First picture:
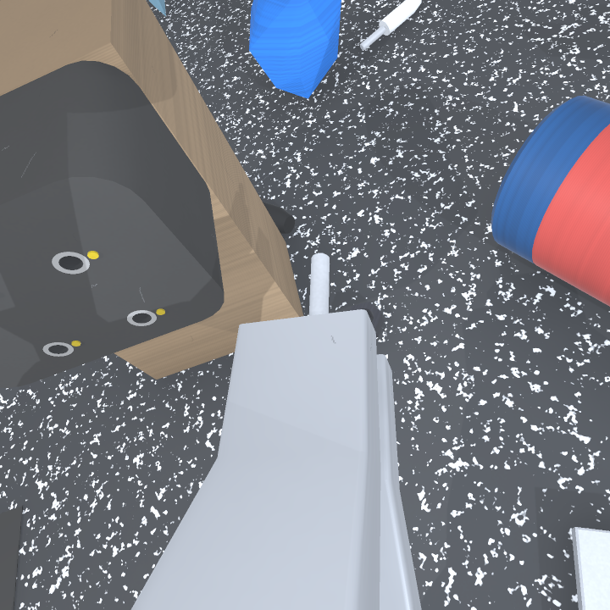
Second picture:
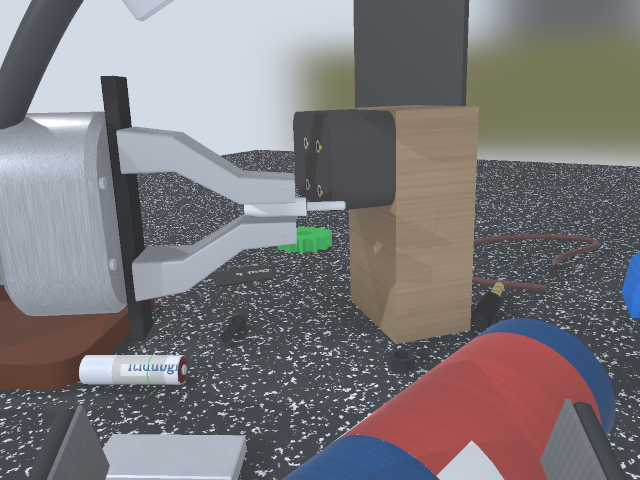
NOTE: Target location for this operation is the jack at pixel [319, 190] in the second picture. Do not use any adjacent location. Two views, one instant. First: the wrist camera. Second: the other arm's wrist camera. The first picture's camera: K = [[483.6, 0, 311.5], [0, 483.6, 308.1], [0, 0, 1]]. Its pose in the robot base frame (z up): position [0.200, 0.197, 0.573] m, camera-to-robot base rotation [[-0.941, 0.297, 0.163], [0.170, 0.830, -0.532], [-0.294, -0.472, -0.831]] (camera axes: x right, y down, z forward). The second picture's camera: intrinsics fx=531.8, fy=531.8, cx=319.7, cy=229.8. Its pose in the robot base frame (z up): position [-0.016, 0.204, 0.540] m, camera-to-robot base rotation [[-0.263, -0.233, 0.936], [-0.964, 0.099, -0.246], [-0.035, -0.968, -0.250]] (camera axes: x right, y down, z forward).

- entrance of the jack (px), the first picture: [141, 318]
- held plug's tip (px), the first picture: [320, 256]
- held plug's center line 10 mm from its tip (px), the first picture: [319, 295]
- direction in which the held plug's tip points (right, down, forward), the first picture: [0.03, -0.87, 0.50]
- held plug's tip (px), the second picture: [345, 205]
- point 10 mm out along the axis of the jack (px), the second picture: [301, 192]
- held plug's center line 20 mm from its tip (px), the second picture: [301, 206]
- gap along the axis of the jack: 2 mm
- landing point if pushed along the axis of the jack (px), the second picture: [349, 204]
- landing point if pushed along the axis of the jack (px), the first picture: [318, 250]

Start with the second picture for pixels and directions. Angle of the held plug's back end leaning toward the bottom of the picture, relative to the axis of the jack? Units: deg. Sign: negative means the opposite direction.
-4

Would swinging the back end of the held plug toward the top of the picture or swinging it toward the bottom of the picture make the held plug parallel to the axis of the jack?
down

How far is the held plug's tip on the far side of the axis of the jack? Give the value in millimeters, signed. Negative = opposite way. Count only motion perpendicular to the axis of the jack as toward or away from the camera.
-44

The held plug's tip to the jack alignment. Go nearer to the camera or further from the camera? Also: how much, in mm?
44 mm further

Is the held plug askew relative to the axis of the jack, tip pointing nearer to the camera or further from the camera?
nearer

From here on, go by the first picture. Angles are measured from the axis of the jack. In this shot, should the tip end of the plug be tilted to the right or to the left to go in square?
It should be tilted to the left.

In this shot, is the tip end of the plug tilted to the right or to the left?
It's tilted to the right.
